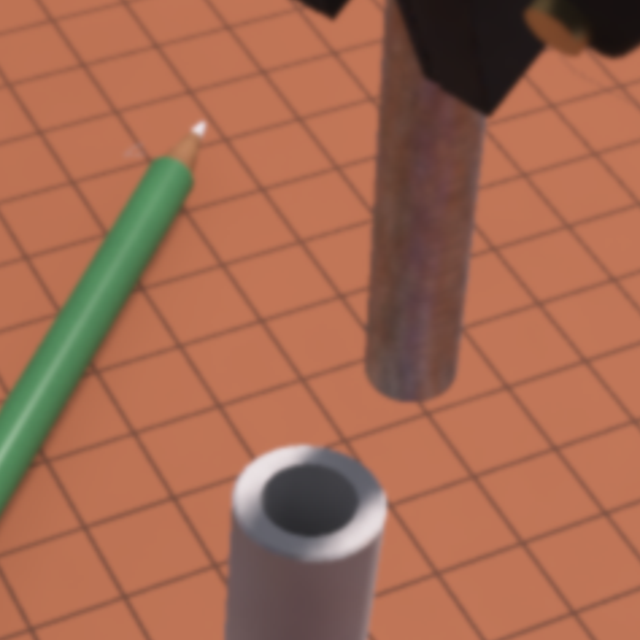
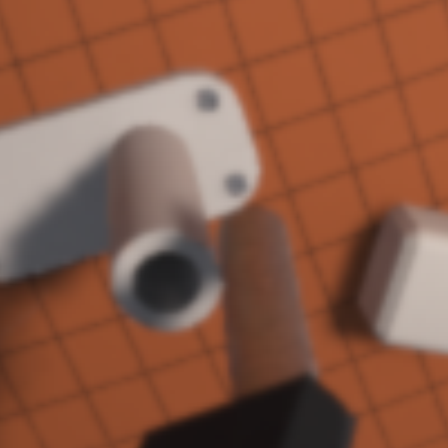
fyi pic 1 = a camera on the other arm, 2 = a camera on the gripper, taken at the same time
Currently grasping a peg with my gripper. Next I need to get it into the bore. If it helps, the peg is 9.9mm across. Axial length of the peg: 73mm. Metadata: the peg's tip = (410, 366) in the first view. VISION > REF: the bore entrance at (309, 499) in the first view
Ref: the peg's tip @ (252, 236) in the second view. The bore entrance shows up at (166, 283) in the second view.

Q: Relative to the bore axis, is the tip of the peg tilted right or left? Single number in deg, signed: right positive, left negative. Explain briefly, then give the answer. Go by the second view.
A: Tip at (252, 236)
30 mm back along its center line: (270, 357)
If it were straight, that would be at (288, 336)
The difference has a component of 22.0 px left
At about 8.63 px/mm, that's 22.0 / 8.63 = 2.5 mm
Its tail end leans asin(2.5 / 30) = 5° that way, so its tip points right
Answer: 5
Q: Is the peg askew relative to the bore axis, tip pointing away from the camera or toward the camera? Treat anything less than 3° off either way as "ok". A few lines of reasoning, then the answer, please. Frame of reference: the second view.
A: Tip at (252, 236)
30 mm back along its center line: (270, 357)
If it were straight, that would be at (288, 336)
The difference has a component of 17.5 px away from the camera
At about 7.53 px/mm, that's 17.5 / 7.53 = 2.3 mm
Its tail end leans asin(2.3 / 30) = 4° that way, so its tip points toward the camera
Answer: Toward
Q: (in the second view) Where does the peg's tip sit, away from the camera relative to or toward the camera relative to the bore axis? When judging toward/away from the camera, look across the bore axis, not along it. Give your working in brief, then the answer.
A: The second view: tip at (252, 236), bore at (166, 283)
The first view: tip at (410, 366), bore at (309, 499)
Let g be the gap along the axis, d the offset away from the second view's camera, and s the offset to the right in the second view
s ≈ 13.6 mm
In the second view it looks -5.0 mm out along the axis: 0.43 g + 0.9 d - 0.08 s = -5.0
In the first view it looks 15.1 mm out along the axis: 0.67 g - 0.68 d + 0.3 s = 15.1
Solving: g = 8.1 mm, d = -8.2 mm
Answer: Toward
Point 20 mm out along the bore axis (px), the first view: (323, 363)
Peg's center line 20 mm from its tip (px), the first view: (422, 234)
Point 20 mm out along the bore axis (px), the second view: (176, 347)
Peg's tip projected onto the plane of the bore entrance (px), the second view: (245, 214)
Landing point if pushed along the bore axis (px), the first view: (402, 420)
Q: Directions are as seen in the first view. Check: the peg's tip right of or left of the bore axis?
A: Right
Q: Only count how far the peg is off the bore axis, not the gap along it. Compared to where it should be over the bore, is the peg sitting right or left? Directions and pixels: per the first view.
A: right
